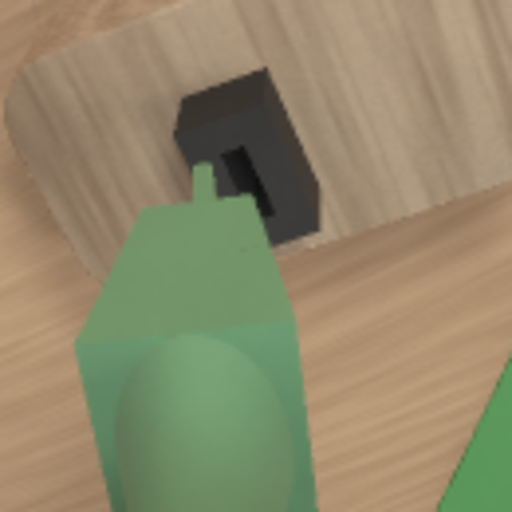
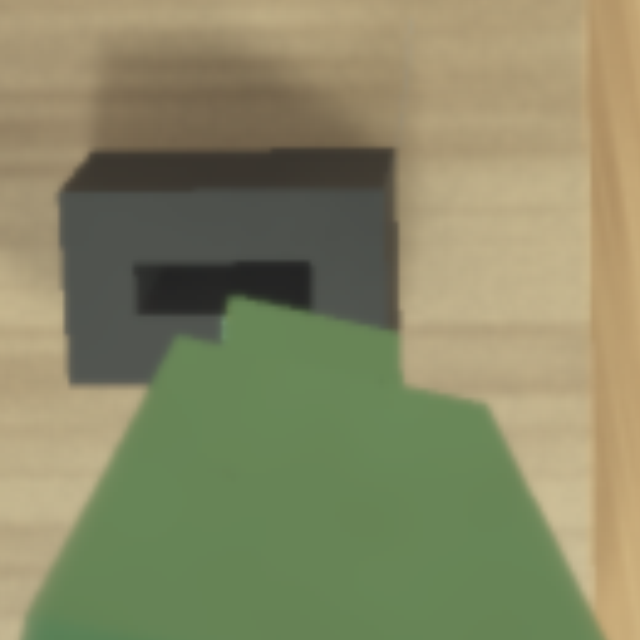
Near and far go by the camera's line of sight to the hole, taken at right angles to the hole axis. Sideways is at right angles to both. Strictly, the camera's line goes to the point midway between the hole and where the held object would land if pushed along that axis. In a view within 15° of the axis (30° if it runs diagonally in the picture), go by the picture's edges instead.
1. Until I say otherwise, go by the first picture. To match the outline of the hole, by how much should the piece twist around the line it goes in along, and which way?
Anticlockwise, 15°.

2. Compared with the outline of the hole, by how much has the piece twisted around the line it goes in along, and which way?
Clockwise, 15°.

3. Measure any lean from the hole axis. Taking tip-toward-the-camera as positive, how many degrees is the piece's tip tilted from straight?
-7 degrees

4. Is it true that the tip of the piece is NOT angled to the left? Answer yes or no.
no

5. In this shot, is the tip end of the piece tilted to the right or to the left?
It's tilted to the left.

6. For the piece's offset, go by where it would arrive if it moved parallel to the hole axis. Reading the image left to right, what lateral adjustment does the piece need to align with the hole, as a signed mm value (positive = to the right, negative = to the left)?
+4.2 mm

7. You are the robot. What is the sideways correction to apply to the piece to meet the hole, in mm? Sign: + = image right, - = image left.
+4.2 mm

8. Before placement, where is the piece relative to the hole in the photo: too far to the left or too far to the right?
It's too far to the left.

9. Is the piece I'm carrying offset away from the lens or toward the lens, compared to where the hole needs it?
It's offset toward the lens.

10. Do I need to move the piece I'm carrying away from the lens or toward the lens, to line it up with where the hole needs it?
I need to move it away from the lens.
